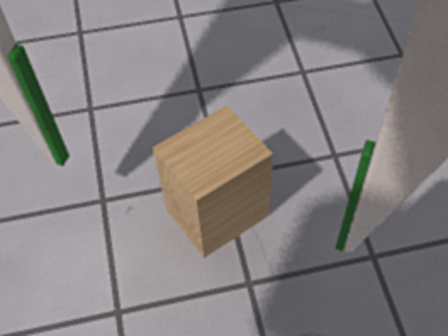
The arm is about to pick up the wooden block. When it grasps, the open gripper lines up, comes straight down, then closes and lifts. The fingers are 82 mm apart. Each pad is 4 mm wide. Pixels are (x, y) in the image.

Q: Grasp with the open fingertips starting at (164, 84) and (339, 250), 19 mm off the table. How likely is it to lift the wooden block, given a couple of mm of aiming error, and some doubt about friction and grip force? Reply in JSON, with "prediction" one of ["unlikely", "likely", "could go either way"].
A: {"prediction": "could go either way"}
